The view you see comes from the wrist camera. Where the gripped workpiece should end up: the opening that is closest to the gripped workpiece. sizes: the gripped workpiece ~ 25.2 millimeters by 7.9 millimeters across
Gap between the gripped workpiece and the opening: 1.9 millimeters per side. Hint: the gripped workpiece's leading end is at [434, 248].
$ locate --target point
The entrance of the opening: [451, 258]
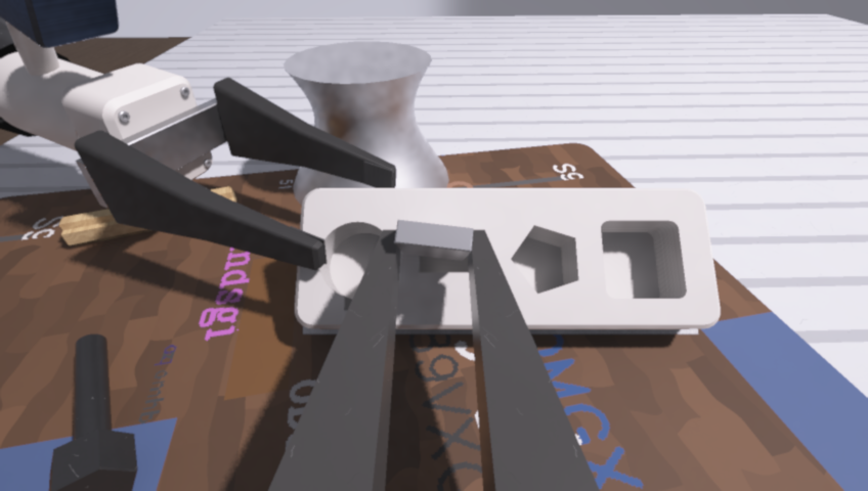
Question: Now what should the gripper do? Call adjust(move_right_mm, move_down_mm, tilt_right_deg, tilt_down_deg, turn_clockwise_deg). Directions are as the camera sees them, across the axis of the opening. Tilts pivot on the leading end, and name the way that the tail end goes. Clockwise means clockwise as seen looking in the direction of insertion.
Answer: adjust(7.7, 4.2, 0, -6, -7)
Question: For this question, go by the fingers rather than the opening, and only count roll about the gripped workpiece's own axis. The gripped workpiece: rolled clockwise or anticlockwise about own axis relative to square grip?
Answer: clockwise
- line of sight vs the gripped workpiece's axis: 6 deg
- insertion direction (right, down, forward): [0.00, 0.21, 0.98]
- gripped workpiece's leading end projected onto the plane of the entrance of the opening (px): [434, 249]
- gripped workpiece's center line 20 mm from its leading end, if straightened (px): [434, 238]
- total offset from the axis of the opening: 9 mm
